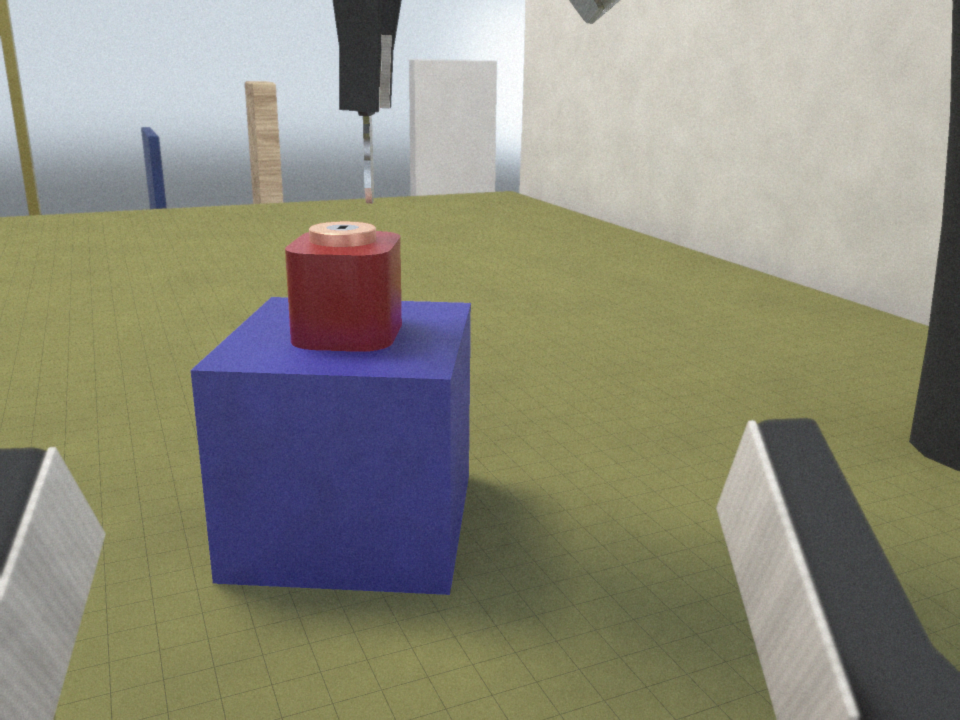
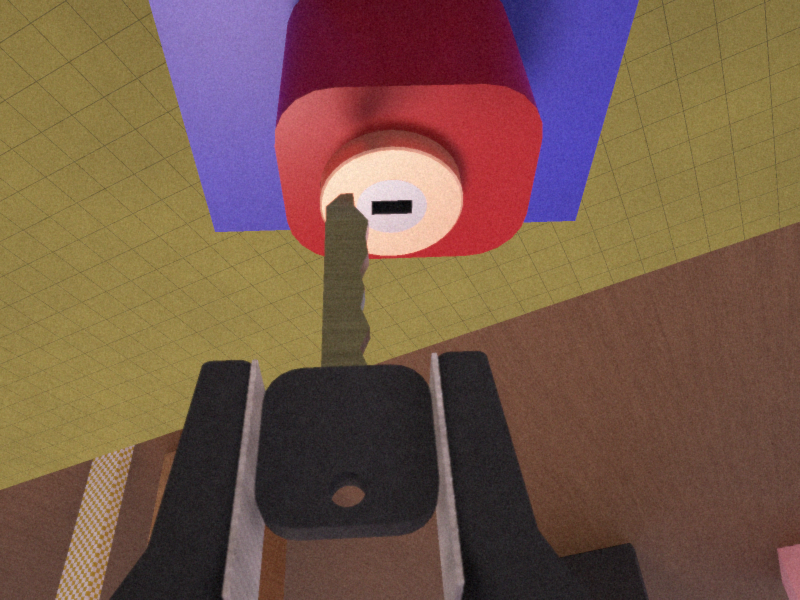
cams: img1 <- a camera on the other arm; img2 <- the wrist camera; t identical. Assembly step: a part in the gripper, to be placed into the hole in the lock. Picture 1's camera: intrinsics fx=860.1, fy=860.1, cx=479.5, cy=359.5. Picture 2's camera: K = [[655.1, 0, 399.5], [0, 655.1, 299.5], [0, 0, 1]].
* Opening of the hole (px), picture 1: (342, 227)
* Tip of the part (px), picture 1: (369, 203)
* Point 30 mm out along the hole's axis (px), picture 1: (339, 148)
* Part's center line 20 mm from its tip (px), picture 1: (368, 151)
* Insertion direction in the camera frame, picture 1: [-0.01, 0.94, 0.33]
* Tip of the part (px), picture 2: (347, 199)
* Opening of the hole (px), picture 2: (391, 207)
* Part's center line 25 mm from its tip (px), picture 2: (347, 322)
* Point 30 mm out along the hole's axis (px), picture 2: (401, 342)
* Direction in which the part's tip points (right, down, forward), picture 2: [-0.05, -0.76, 0.64]
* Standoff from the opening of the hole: 8.4 mm
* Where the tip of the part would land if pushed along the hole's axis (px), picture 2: (347, 166)
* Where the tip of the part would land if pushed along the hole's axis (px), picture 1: (370, 224)
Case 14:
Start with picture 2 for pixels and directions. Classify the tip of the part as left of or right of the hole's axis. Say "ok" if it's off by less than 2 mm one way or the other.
Left
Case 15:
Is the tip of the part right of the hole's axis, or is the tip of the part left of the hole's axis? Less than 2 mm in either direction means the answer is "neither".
Left
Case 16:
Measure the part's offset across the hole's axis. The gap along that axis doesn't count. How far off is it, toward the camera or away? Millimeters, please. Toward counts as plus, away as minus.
+9.5 mm
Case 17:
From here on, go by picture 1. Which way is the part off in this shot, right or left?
It's off to the right.
